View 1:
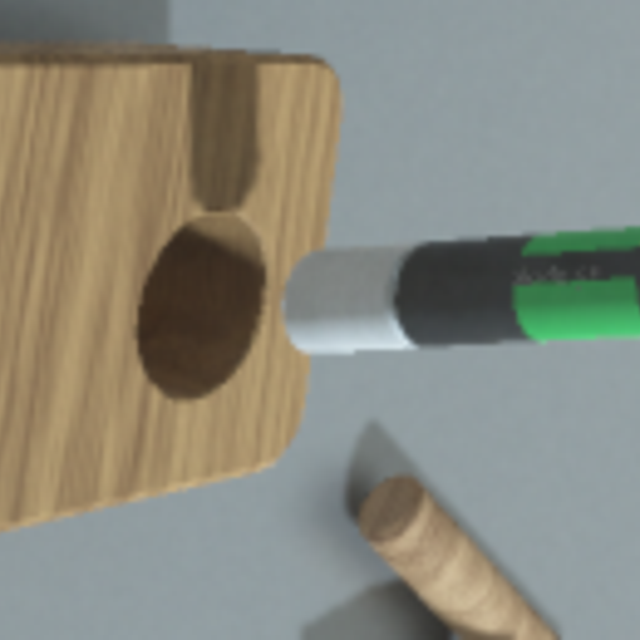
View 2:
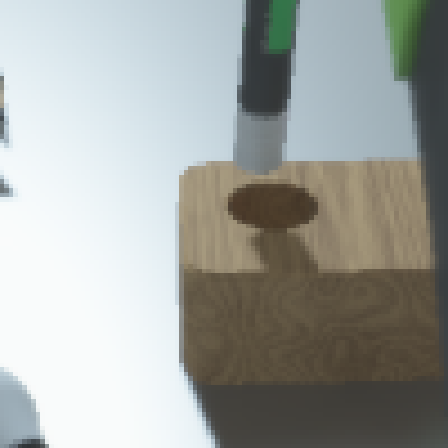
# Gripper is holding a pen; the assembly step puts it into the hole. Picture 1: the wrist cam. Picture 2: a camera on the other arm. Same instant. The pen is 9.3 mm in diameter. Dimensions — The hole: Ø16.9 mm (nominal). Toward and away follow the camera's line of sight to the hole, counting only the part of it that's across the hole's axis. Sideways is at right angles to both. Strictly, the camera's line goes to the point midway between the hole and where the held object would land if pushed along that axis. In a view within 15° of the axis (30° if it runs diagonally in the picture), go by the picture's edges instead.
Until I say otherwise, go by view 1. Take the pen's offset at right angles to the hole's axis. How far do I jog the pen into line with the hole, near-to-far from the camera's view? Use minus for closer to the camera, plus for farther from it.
-3 mm
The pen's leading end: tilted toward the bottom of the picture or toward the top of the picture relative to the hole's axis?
down
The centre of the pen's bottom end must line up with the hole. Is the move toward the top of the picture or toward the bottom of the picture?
down
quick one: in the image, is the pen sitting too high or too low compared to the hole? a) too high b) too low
a
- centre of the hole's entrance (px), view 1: (205, 303)
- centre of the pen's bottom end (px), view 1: (308, 301)
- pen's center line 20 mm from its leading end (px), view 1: (478, 291)
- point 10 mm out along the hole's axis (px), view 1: (288, 313)
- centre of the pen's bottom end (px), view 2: (257, 162)
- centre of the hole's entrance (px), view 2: (272, 204)
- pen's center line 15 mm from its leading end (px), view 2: (263, 96)
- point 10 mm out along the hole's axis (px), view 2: (274, 158)
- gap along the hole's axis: 10 mm
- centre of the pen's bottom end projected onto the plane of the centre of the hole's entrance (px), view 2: (256, 207)
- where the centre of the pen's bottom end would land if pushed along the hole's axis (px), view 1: (230, 291)
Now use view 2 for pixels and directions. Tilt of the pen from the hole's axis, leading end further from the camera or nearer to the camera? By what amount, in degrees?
8° further
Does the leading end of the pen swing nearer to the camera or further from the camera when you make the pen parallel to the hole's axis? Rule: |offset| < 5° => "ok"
nearer
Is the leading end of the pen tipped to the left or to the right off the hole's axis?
left
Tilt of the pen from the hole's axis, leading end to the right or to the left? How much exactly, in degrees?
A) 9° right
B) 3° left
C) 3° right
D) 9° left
B
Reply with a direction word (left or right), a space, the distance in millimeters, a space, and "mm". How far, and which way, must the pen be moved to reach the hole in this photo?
right 3 mm
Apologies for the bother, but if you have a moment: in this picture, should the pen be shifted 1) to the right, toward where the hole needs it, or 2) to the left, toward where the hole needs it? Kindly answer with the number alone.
1
